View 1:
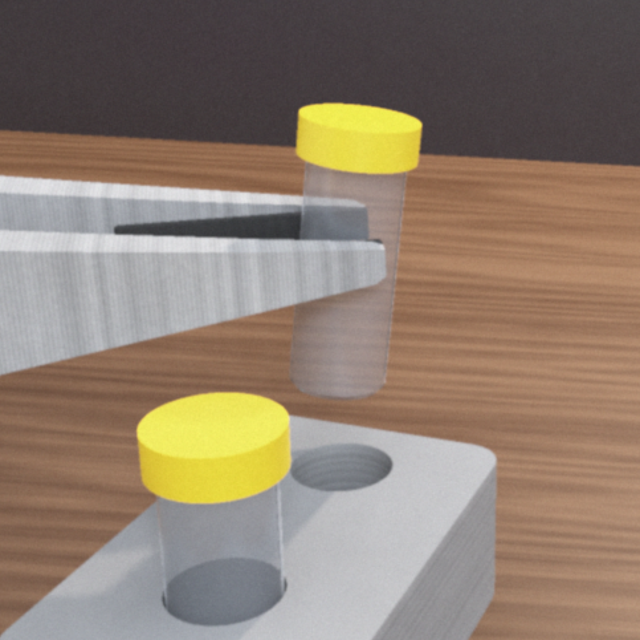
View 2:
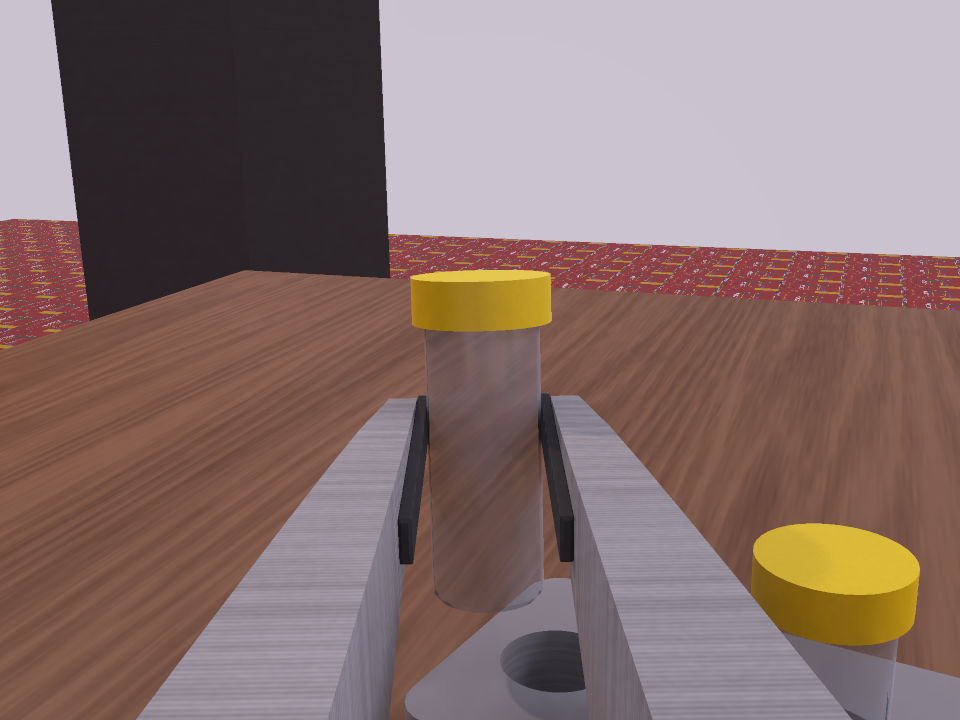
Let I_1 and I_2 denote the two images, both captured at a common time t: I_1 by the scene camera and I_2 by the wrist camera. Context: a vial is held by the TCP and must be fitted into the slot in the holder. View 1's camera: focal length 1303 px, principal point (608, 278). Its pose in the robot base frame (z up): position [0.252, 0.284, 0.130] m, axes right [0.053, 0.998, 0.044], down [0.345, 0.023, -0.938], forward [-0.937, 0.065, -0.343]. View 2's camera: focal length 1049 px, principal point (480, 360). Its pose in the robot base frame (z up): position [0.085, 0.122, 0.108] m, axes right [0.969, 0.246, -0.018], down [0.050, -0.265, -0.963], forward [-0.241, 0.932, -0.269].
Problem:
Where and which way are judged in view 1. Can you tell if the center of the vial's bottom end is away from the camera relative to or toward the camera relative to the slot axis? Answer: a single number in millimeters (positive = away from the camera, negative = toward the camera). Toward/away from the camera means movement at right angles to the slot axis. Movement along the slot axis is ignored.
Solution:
+9.7
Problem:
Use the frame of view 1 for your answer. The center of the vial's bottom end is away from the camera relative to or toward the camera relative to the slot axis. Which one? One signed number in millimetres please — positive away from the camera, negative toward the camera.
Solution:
+9.7
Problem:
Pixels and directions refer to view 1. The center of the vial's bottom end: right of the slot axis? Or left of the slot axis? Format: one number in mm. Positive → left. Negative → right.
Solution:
+0.4
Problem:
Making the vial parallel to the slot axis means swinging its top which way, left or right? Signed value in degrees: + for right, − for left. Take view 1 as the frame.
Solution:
-6
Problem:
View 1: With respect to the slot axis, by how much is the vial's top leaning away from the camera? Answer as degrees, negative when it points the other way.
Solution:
+1
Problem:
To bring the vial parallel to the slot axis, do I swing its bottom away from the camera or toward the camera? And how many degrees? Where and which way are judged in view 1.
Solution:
1° away
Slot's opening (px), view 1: (341, 466)
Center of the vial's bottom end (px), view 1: (337, 382)
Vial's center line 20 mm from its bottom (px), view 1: (347, 269)
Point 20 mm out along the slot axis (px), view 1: (338, 353)
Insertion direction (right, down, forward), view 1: [-0.04, 0.94, 0.34]
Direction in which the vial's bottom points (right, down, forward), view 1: [-0.15, 0.94, 0.30]
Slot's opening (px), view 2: (556, 659)
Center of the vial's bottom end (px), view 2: (488, 592)
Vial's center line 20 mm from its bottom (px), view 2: (485, 456)
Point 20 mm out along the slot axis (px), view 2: (557, 532)
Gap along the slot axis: 10.6 mm
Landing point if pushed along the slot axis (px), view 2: (489, 658)
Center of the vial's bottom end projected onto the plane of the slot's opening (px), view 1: (338, 439)
